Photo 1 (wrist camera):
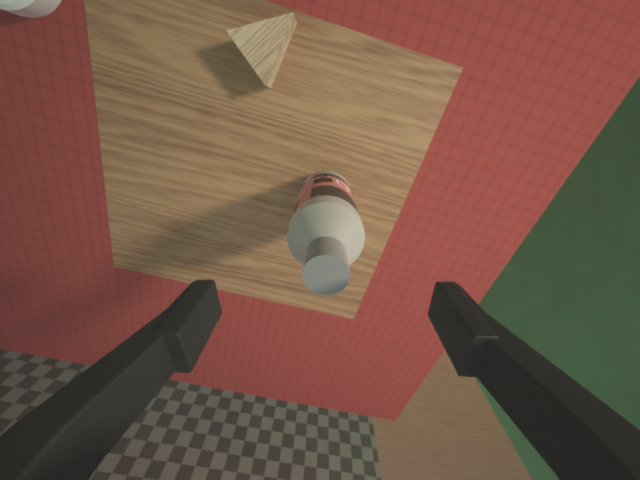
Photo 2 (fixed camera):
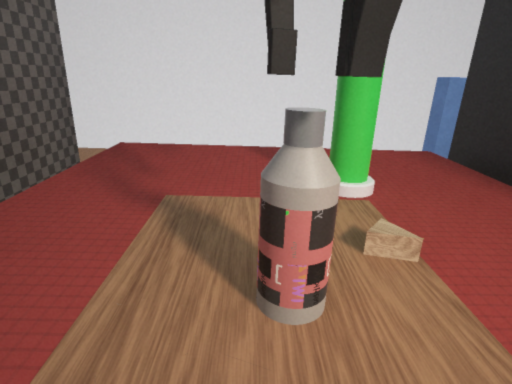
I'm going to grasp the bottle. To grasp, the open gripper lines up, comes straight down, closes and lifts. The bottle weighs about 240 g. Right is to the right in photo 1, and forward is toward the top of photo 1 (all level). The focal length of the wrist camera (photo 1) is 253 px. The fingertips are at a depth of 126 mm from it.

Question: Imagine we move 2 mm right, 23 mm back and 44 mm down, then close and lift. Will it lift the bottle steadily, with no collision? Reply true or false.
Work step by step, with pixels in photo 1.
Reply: Open fingertips: [251, 282] and [403, 283]
Their height above the table: 137 mm
Way in: clear.
The fingers overlap it by 22 mm from their tips.
They meet a corner or a slope.
That's too steep for friction to hold.
Answer: false
